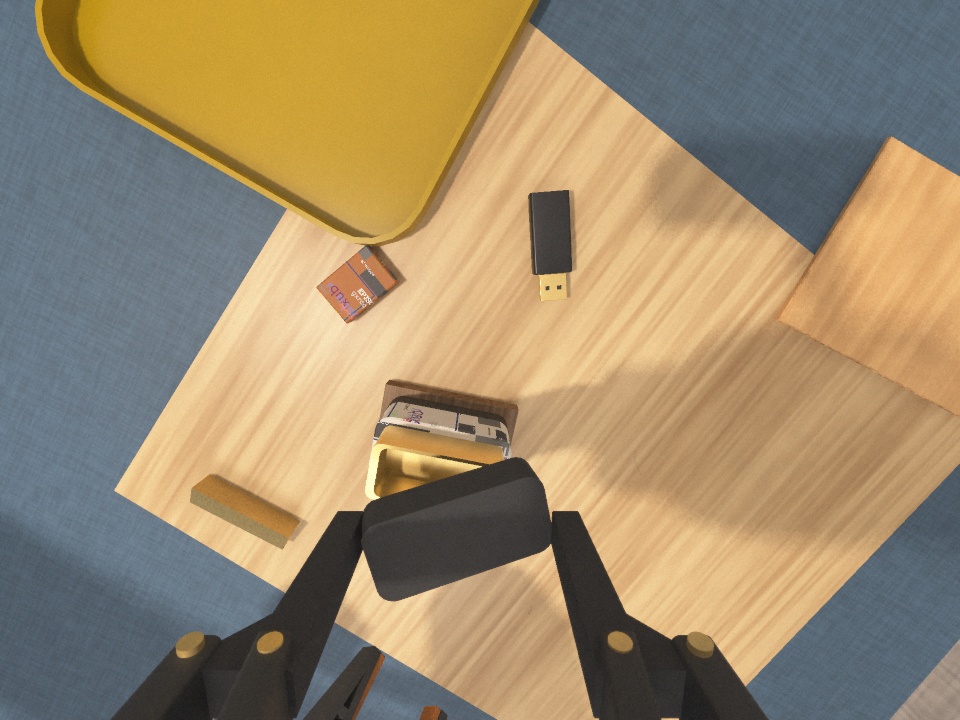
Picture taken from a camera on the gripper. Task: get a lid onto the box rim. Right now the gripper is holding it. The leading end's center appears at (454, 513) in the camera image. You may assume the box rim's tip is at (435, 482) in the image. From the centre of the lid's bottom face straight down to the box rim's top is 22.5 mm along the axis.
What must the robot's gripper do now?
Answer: Tilt the lid's tail end 12.2° left, pivoting on its leading end. Twist it 24.2° clockwise, as seen from its tail end. Shift the lid 7.8 mm left and 1.7 mm away from the camera. Then push it straight on.
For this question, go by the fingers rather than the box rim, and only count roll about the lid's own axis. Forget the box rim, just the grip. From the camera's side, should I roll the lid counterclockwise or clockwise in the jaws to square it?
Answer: clockwise
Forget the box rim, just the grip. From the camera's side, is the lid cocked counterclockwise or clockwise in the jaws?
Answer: counterclockwise
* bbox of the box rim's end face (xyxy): [363, 442, 508, 522]
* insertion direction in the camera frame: [-0.01, -0.19, 0.98]
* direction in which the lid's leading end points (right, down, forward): [-0.21, -0.23, 0.95]
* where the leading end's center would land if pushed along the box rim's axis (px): (457, 481)
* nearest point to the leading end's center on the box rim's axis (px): (429, 515)
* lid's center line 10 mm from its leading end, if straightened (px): (452, 531)
